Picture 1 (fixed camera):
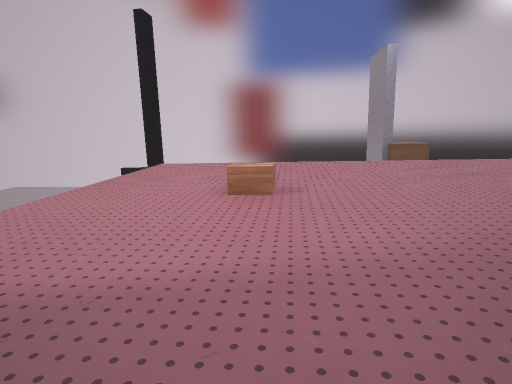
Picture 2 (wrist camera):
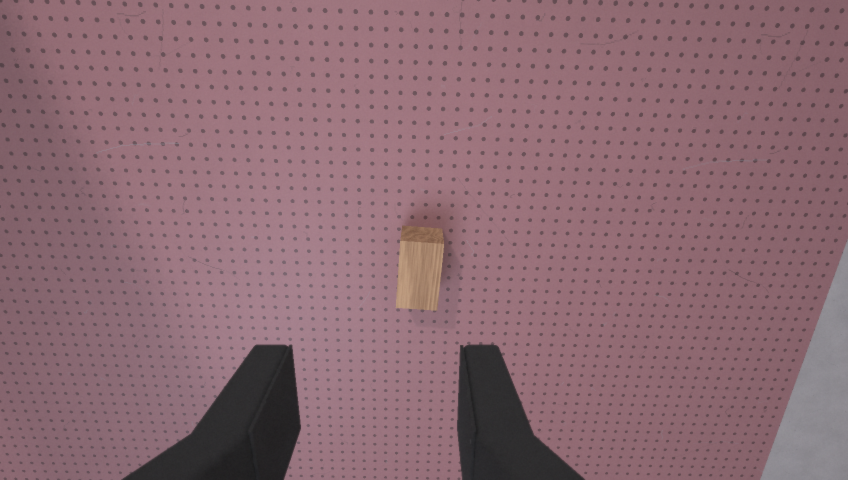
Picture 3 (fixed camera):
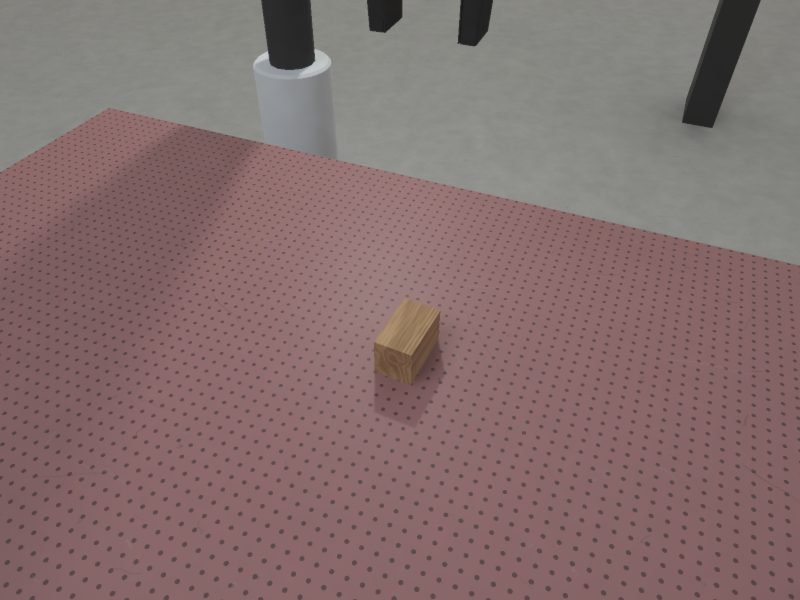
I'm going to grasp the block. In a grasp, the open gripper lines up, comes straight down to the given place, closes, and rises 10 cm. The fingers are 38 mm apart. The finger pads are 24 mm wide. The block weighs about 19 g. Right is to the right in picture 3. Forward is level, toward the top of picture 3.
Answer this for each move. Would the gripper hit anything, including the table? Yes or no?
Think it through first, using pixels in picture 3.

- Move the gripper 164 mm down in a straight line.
Path of the gripper's tip: (428, 30) to (419, 275)
Height above the table: 193 mm to 29 mm
Nothing is in the way.
Answer: No
